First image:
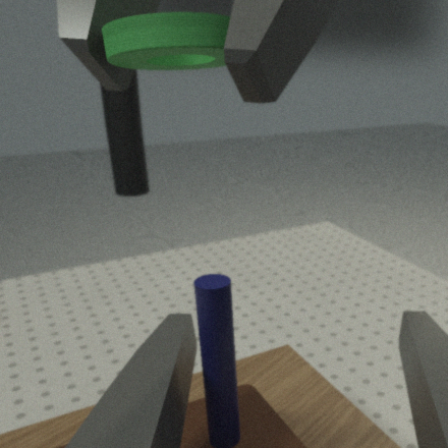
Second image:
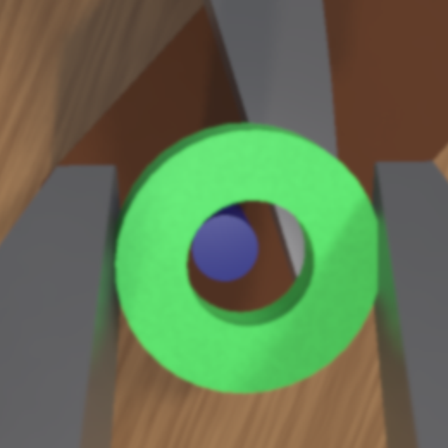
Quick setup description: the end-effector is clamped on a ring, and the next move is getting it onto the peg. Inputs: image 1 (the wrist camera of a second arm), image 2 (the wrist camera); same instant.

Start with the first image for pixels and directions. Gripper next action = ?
Tilt the ring's rear end 3° right and 10° to the near side, pivoting on its leading end. Shift the ring 3 mm right and 4 mm to the far side. Then slide it straight on.

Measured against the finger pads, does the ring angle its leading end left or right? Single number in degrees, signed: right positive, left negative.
9
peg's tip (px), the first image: (212, 281)
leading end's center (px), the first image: (181, 60)
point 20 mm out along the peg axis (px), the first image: (206, 207)
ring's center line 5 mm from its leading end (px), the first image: (177, 33)
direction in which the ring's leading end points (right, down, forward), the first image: [0.06, 0.95, 0.32]
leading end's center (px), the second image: (242, 251)
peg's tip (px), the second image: (225, 248)
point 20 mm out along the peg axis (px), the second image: (228, 262)
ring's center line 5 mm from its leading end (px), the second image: (250, 262)
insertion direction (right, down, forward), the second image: [-0.05, -0.02, 1.00]
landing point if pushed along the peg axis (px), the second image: (230, 216)
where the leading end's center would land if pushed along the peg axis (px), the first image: (201, 288)

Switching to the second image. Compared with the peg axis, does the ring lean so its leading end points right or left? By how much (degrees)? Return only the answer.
7° left
